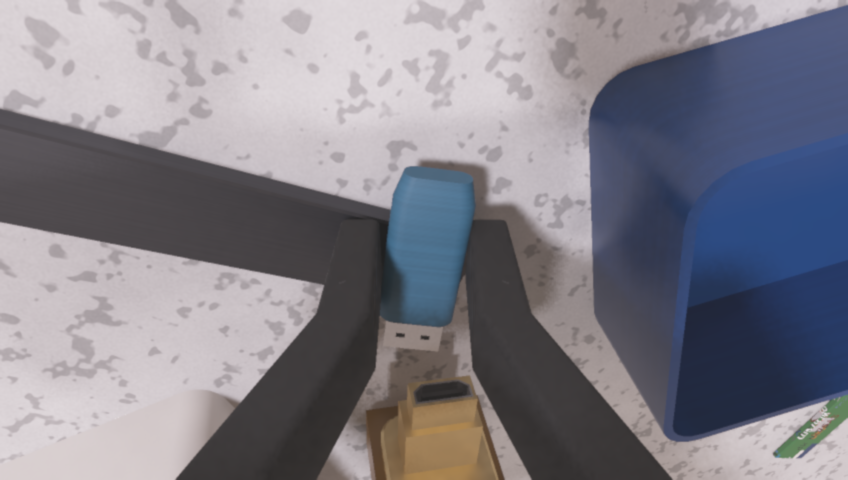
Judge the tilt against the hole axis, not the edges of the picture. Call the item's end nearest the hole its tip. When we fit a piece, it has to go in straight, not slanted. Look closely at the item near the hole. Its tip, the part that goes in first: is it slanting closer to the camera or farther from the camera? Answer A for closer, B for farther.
A
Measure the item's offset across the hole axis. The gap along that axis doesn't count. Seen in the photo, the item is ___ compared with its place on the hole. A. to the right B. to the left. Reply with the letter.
B
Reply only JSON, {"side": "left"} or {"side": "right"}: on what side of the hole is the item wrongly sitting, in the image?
{"side": "left"}
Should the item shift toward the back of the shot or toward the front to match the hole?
Toward the front
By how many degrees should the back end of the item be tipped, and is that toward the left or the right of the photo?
5°, toward the left.
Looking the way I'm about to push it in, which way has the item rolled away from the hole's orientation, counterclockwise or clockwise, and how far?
Clockwise, 11°.
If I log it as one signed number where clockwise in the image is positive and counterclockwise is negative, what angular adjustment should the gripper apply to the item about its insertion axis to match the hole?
-11°
